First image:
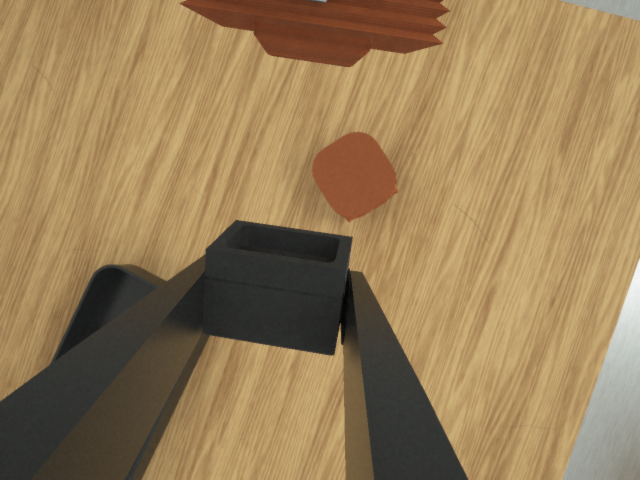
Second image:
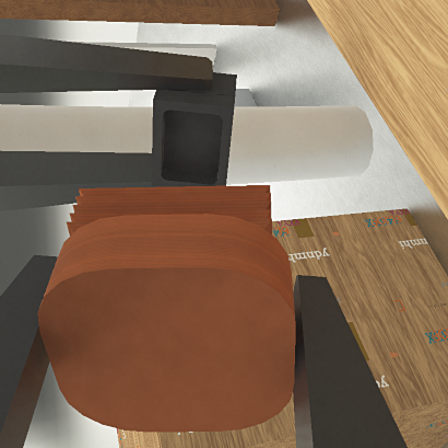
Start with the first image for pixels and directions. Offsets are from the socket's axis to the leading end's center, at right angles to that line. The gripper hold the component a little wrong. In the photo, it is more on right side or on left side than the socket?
Right side

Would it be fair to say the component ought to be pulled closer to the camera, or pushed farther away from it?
pulled

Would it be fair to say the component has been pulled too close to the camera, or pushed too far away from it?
pushed

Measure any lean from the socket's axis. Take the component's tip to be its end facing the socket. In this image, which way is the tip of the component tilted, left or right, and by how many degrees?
Left, 2 degrees
